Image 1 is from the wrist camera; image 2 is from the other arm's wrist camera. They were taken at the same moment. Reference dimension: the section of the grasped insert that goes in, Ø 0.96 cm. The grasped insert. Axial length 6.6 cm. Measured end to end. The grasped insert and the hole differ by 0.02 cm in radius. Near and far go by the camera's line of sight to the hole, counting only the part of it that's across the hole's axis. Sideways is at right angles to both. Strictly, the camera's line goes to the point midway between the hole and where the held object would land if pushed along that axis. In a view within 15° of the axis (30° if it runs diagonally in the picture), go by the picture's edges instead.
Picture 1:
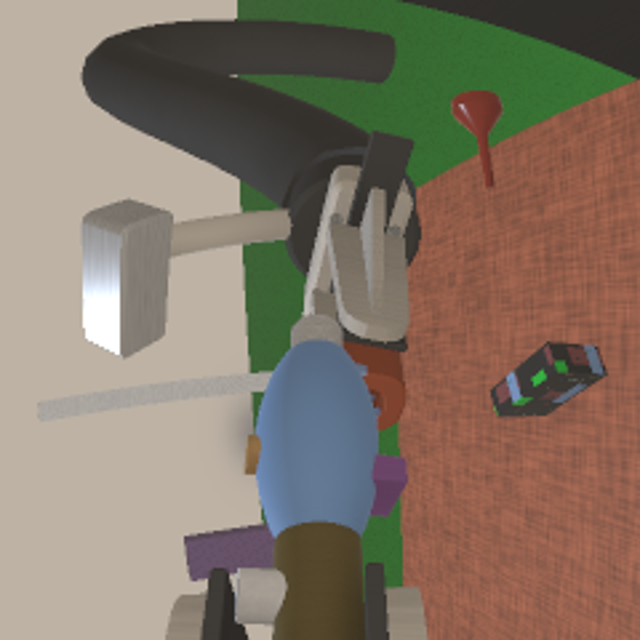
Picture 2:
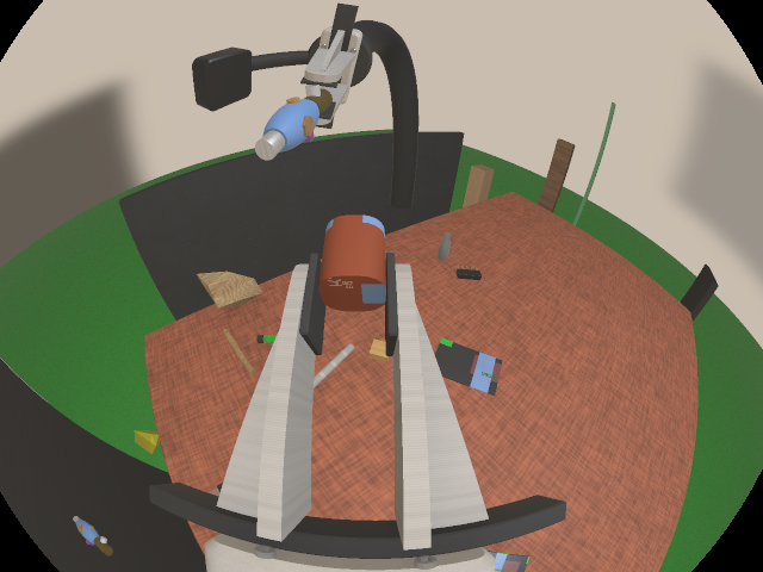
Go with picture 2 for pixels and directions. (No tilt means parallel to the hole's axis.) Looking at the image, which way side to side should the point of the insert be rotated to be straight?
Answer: Right
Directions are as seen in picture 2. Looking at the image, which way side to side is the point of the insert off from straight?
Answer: Left
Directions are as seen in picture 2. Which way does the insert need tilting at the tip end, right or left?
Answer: Right
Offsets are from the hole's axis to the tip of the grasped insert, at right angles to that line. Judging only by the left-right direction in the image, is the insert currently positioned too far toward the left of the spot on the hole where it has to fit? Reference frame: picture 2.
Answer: Yes
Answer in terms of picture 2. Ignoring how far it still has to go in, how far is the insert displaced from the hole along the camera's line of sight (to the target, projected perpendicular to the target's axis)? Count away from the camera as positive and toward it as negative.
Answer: -4.9 mm
